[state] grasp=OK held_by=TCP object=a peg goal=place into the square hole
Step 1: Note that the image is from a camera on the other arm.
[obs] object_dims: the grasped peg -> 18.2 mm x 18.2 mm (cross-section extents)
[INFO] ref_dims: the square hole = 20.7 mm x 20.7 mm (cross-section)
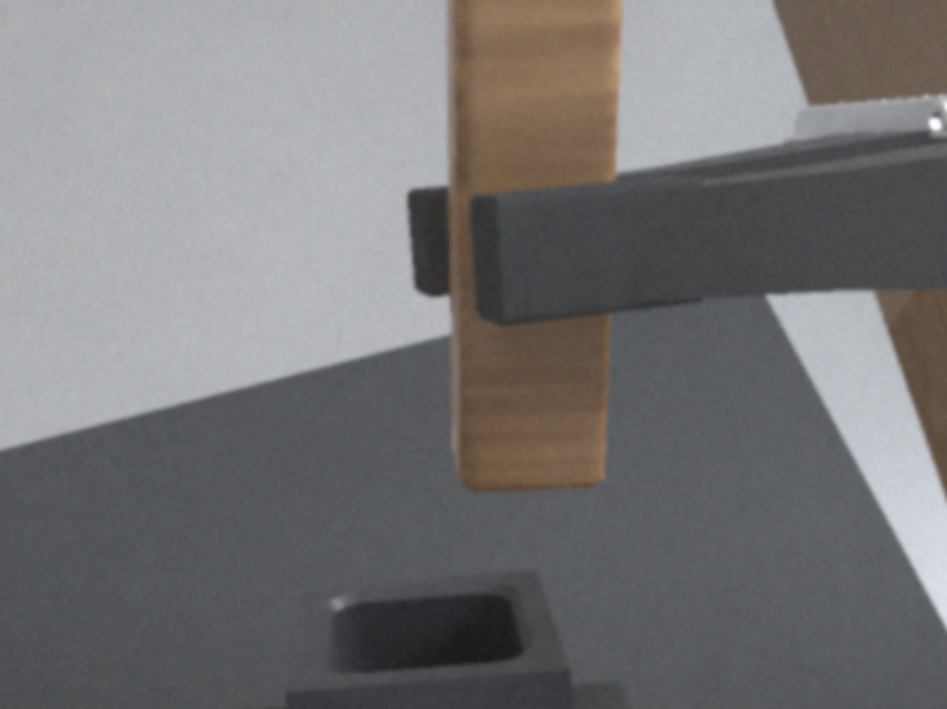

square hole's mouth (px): (423,624)
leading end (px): (525,469)
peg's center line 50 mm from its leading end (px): (529,52)
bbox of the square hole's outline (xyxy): [325, 583, 527, 672]
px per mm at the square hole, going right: 9.1
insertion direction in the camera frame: [0.07, 0.93, 0.35]
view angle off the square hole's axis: 67°
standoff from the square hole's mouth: 0.83 cm
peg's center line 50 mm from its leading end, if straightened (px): (507,54)
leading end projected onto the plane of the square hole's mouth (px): (527,529)
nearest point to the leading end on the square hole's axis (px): (417,553)
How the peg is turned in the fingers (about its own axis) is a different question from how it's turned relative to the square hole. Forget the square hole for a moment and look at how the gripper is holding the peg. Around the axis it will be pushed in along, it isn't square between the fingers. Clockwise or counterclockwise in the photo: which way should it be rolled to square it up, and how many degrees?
counterclockwise, 12 degrees
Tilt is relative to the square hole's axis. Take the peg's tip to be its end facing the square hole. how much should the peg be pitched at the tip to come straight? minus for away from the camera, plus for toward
+3°
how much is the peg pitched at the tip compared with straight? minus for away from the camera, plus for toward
-3°
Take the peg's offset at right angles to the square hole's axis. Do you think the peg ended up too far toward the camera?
No
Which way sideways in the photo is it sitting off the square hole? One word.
right
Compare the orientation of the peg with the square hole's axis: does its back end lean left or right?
right
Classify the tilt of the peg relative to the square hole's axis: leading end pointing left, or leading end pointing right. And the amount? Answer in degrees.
left, 3°
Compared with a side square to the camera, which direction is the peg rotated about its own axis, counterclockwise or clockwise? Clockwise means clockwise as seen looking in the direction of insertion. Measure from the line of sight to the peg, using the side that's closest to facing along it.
counterclockwise
